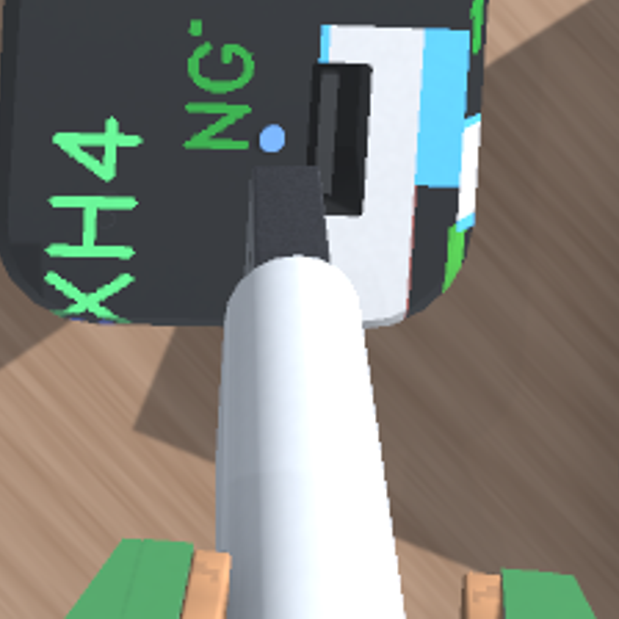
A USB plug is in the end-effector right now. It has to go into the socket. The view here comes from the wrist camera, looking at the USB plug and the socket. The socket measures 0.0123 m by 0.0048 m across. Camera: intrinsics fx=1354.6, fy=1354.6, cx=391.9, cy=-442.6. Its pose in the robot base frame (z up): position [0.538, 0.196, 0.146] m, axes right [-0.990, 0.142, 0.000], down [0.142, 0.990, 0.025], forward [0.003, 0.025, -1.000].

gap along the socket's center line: 0.0168 m

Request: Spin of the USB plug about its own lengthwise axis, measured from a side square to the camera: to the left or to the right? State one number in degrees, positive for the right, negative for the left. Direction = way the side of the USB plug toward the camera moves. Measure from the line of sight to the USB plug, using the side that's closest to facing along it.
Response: +7
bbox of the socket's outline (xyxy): [302, 61, 373, 216]

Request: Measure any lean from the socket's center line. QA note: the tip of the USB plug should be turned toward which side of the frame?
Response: Right

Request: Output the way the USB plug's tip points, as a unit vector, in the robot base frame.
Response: [0.11, -0.10, -0.99]
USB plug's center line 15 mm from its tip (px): (290, 414)

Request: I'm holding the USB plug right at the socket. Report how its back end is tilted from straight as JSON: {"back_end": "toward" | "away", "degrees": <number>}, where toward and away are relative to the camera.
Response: {"back_end": "away", "degrees": 4}

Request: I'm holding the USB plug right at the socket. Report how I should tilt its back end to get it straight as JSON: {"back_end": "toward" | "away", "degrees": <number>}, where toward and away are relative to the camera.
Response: {"back_end": "toward", "degrees": 4}
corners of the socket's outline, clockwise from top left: (312, 61), (373, 63), (363, 216), (302, 215)
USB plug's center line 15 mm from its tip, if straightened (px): (277, 395)

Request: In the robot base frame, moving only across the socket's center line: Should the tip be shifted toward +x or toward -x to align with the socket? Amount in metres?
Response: 0.0043 m -x

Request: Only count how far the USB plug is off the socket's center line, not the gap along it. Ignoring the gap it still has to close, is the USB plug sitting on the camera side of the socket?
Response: Yes

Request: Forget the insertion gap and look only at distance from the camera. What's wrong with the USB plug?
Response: Too close to the camera.
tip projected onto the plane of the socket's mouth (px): (281, 134)
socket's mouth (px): (337, 139)

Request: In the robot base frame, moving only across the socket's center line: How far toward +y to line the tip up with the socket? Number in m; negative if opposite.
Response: +0.0011
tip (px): (280, 249)
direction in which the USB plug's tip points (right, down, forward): [-0.12, -0.11, 0.99]
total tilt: 5°
